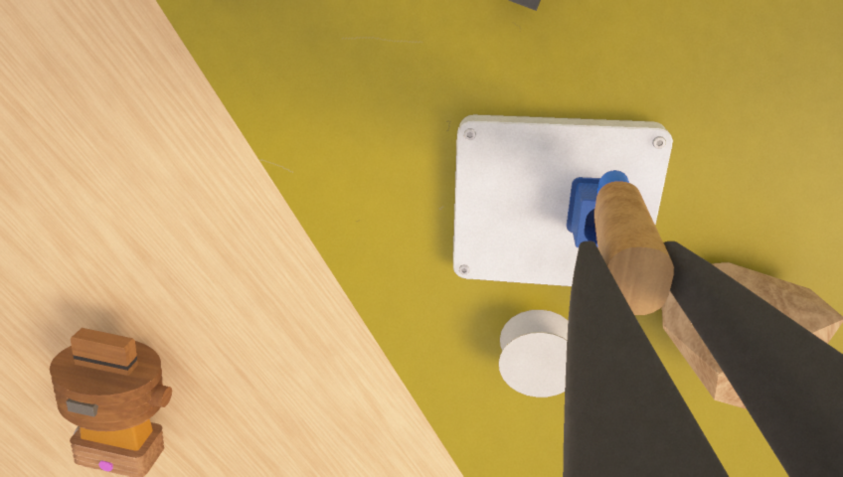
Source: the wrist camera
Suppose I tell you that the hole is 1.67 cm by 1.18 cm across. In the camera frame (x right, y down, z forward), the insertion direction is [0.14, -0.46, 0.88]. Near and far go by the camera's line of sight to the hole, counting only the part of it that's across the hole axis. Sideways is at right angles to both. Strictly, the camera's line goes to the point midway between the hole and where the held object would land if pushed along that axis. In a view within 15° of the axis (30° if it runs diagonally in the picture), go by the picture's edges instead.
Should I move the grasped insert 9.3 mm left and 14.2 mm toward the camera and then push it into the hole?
Not yet. That move goes the wrong way. Tilt the grasped insert's tail end 3° right, pivoting on its tip. Shift the grasped insert 9.3 mm left and 14.2 mm away from the camera. Then push it straight in.

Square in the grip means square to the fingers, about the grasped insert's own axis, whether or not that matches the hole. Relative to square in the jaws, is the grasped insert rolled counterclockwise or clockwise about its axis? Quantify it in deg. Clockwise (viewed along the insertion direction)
0°

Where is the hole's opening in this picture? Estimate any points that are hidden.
(599, 225)

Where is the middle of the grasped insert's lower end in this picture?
(612, 188)

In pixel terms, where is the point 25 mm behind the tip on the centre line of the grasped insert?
(619, 215)

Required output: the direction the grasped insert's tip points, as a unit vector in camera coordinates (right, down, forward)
[0.19, -0.45, 0.87]

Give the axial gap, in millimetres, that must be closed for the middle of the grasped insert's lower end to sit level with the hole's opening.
1.1 mm

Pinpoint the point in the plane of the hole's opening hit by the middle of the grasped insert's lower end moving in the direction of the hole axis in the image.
(612, 187)
